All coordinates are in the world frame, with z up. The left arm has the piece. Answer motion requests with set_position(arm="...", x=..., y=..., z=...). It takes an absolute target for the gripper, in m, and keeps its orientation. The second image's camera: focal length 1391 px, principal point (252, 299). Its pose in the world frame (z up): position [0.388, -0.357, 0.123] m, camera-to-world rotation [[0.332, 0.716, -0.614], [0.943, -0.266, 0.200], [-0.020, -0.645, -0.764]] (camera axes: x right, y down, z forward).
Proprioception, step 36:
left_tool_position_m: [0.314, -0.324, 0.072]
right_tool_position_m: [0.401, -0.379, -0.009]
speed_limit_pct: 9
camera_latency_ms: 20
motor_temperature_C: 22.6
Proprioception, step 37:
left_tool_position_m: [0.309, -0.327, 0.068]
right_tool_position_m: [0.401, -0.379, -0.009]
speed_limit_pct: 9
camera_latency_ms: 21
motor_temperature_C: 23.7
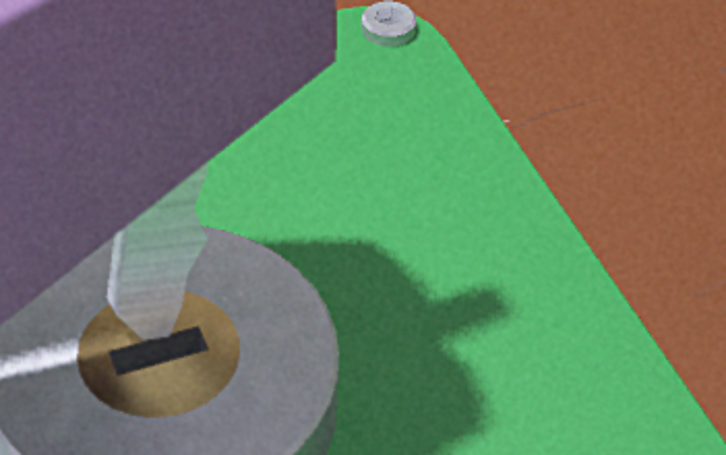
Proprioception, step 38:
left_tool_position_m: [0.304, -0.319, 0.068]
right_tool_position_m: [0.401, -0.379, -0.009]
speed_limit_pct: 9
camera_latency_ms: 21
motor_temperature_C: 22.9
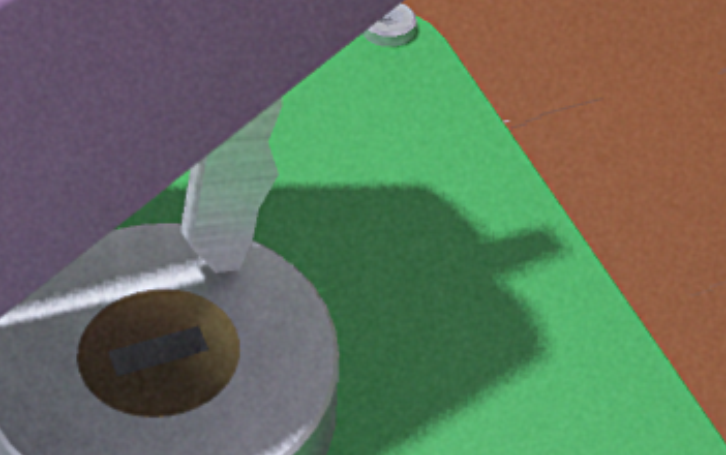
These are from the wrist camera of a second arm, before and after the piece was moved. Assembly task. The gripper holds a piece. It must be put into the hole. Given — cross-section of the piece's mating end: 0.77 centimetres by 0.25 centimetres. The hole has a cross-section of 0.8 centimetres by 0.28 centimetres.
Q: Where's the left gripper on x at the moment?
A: 0.304 m
